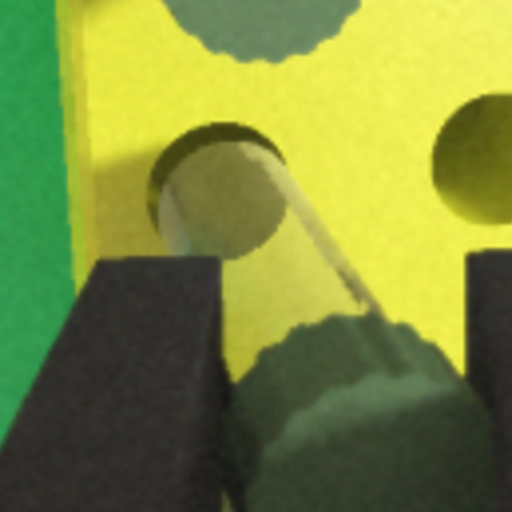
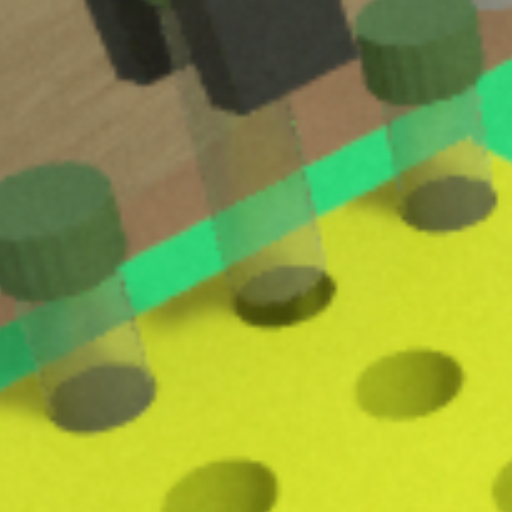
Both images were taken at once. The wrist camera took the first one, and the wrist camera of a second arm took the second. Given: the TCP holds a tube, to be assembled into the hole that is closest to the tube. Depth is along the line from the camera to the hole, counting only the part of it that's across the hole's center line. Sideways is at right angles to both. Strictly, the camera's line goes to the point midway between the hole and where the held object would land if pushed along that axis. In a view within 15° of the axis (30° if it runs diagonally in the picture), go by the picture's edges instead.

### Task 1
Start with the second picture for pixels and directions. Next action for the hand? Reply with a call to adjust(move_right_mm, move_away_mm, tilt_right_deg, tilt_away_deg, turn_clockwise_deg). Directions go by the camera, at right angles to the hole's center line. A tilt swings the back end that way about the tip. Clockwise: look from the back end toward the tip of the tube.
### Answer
adjust(0.2, 0.3, 0, 0, 0)
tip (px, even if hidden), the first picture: [227, 206]
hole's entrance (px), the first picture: [219, 192]
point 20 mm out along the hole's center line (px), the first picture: [258, 267]
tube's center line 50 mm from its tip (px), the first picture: [362, 468]
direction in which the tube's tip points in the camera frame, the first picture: [-0.24, -0.12, 0.96]
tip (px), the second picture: [278, 278]
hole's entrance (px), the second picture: [284, 296]
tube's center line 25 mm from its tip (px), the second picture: [240, 119]
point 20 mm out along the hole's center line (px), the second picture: [254, 171]
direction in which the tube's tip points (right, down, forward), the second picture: [0.10, 0.84, 0.54]
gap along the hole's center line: 3.2 mm
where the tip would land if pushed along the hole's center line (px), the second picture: [282, 297]
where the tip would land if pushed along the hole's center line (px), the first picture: [221, 195]
